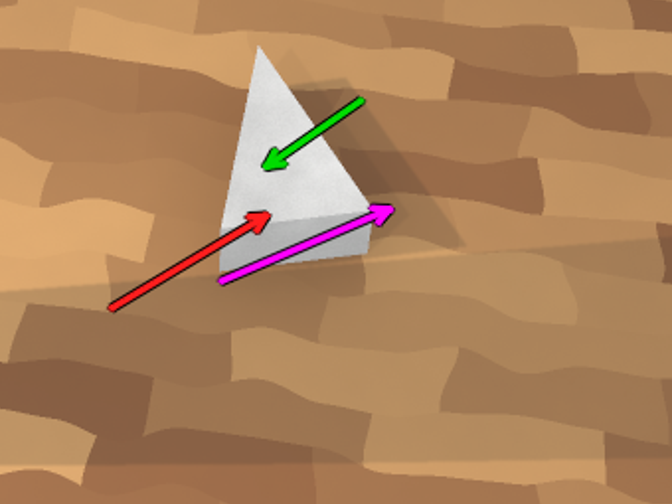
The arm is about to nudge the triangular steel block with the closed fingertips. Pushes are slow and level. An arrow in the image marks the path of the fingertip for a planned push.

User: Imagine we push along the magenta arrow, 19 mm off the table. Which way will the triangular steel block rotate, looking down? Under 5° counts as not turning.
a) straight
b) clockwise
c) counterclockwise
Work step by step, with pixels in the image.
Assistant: The push goes from (221, 281) to (389, 209).
In the image, it goes mostly right.
The center of mass is at (282, 180). Projected to the push's height, it's at (282, 173).
The push's line passes below the center of mass.
Pushing right, below the center of mass, turns it counterclockwise.
Answer: c
